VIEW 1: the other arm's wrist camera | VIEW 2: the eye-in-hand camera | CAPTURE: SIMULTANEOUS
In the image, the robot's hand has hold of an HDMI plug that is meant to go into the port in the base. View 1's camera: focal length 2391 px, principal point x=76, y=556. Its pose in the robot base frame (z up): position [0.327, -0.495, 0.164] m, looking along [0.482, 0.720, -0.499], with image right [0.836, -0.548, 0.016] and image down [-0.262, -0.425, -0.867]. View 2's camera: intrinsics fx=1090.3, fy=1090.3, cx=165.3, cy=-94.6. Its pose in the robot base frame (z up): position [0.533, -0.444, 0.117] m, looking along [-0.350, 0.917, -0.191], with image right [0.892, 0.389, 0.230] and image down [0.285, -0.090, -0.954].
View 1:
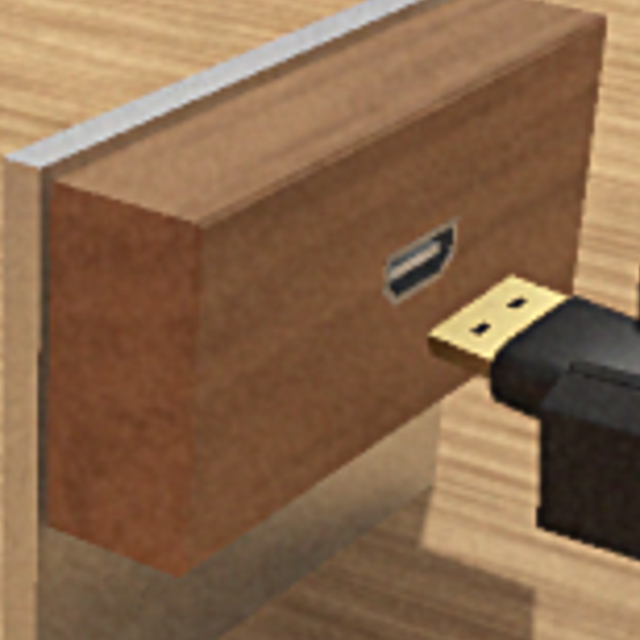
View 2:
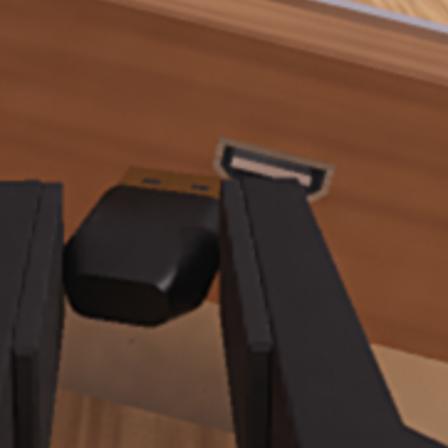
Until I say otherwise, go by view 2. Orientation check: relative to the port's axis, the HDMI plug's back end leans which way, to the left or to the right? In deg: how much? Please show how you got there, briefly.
Tip at x=183, y=188
20 mm back along its center line: x=141, y=258
If it were straight, that would be at x=172, y=267
The difference has a component of 31.2 px to the left
At about 9.08 px/mm, that's 31.2 / 9.08 = 3.4 mm
Its back end leans asin(3.4 / 20) = 10° that way, so its tip points to the right
So: 10° left
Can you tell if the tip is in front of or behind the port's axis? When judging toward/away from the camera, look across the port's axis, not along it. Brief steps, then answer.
View 2: tip at x=183, y=188, port at x=271, y=173
View 1: tip at x=469, y=320, port at x=420, y=263
Let g be the gap along the axis, d the offset away from view 2's camera, and s the offset to the right in view 2
s ≈ -11.7 mm
In view 2 it looks 1.5 mm out along the axis: 0.41 g + 0.91 d + 0.08 s = 1.5
In view 1 it looks 7.0 mm out along the axis: 0.9 g + 0.26 d + 0.35 s = 7.0
Solving: g = 13.3 mm, d = -3.3 mm
So: in front
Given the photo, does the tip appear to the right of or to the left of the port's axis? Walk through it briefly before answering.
Tip at x=183, y=188, port at x=271, y=173
Gap along the axis ≈ 13.2 mm
Pushed straight in, it lands at x=188, y=147
Its miss has a component of 83.7 px to the left
Scale that way ≈ 7.18 px/mm
Offset = 83.7 / 7.18 = 11.7 mm
So: left
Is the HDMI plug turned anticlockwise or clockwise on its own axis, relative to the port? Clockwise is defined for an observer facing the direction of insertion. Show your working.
Across its tip, its midline runs from x=130, y=182 to x=237, y=195
Matched to the port, that would run from x=131, y=171 to x=235, y=206
So it's rolled about 12° anticlockwise
So: anticlockwise
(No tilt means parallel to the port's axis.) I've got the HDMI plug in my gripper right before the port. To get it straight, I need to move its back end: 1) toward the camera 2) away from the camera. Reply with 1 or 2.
2
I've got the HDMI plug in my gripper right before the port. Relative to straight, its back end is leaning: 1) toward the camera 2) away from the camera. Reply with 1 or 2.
1
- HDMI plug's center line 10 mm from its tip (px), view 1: x=541, y=350
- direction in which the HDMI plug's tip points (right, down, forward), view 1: [-0.67, -0.38, 0.63]
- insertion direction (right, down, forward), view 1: [-0.79, -0.31, 0.52]
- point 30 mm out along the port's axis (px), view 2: x=277, y=285
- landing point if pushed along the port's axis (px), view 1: x=366, y=289
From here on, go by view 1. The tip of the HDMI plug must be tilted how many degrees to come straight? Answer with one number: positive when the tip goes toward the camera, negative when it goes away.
+9°
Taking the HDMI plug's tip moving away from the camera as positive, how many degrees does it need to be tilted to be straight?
-9°
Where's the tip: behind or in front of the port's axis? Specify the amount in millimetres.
11.2 mm in front
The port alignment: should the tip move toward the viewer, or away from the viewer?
away
